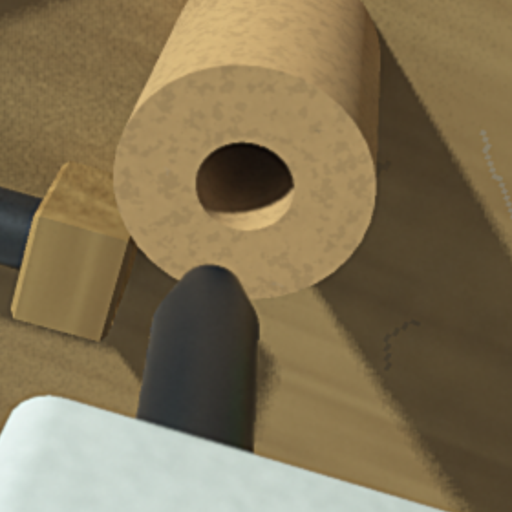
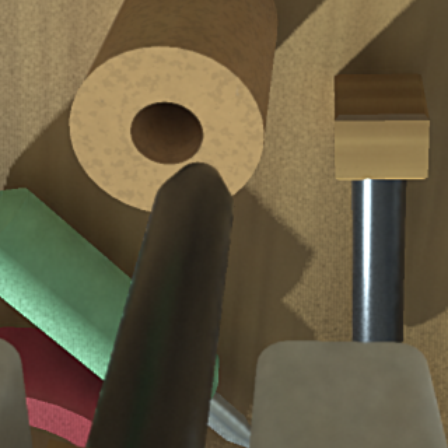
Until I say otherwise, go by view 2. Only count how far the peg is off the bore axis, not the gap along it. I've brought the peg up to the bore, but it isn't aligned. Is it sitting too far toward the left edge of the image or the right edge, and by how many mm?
The right edge, 3.8 mm
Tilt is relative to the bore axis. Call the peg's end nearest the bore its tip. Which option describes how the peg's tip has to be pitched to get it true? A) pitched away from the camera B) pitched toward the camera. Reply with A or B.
B
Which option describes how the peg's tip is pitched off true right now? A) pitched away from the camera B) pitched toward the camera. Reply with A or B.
A
